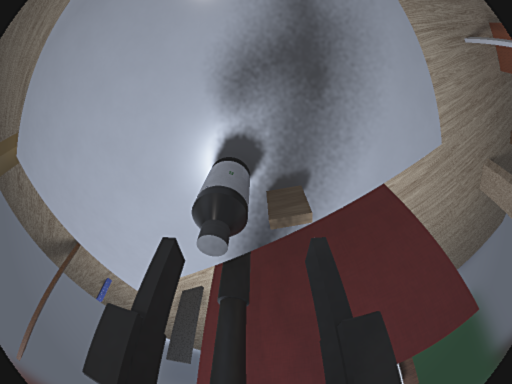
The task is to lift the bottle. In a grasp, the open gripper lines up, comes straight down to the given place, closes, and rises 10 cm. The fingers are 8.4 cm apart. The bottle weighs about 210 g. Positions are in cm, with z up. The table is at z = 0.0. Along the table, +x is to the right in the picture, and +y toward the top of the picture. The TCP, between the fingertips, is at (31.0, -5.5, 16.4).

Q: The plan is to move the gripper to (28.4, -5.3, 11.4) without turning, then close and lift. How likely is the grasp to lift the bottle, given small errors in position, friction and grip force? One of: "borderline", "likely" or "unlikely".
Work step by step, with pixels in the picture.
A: Open fingertips: (171, 203) and (264, 203)
Their height above the table: 11.4 cm
Way in: clear.
Between the pads: nothing. They close 0.4 cm to the side of it.
Answer: unlikely

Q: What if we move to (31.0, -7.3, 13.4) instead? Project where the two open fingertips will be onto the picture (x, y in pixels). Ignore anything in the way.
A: (196, 236) and (296, 236)

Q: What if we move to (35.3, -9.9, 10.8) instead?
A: (248, 238) and (327, 235)

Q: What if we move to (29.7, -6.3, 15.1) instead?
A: (173, 242) and (284, 244)

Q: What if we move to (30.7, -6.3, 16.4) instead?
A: (180, 256) and (300, 257)
